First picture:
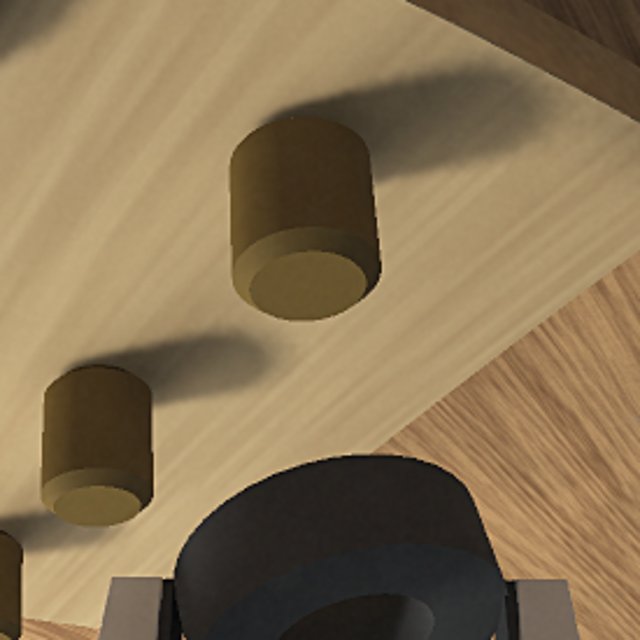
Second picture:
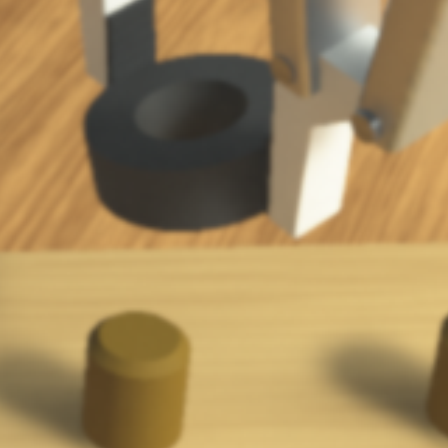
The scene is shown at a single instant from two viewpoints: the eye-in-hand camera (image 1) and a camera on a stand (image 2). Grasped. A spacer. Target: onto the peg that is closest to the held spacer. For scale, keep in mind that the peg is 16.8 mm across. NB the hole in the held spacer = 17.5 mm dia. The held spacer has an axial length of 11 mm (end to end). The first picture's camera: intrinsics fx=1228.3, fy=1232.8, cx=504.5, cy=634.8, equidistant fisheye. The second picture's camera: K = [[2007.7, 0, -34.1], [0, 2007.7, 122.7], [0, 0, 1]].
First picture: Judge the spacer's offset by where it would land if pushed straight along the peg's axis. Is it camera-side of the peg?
No.
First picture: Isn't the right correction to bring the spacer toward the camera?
Yes
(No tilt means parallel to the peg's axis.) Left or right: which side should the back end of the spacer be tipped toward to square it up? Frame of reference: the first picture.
Left
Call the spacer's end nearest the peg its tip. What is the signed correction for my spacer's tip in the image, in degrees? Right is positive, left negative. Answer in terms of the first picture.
10°
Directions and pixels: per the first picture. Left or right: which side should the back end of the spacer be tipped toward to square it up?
Left
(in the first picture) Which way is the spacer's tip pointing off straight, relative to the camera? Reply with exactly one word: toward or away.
away
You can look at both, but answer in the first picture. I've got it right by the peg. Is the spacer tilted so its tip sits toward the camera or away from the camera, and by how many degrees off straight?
Tip away from the camera, 9°
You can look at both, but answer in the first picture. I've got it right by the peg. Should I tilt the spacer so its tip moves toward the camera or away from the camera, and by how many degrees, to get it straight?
Tip toward the camera, 9°
